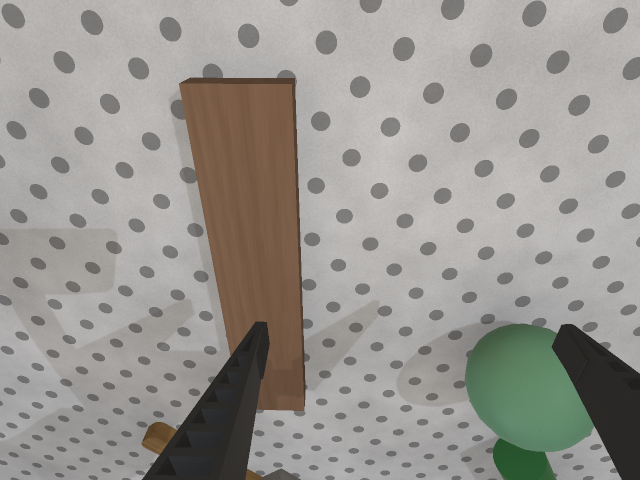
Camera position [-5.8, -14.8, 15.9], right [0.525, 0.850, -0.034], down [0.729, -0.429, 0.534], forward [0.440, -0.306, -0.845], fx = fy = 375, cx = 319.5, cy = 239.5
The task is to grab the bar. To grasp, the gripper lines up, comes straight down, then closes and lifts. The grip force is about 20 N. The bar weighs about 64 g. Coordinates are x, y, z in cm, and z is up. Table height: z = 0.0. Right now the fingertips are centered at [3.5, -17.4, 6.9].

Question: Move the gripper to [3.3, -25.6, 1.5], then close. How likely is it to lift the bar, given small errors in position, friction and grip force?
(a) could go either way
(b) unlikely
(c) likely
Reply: b

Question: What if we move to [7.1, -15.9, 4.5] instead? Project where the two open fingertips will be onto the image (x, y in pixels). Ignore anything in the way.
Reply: [356, 331] and [588, 333]

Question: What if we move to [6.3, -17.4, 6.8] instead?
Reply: [313, 377] and [573, 381]

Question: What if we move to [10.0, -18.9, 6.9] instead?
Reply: [330, 439] and [557, 444]

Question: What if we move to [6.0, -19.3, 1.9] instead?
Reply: [282, 302] and [478, 304]

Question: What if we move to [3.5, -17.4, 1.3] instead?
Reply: [286, 243] and [494, 243]

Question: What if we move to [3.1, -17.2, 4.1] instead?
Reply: [276, 270] and [521, 271]
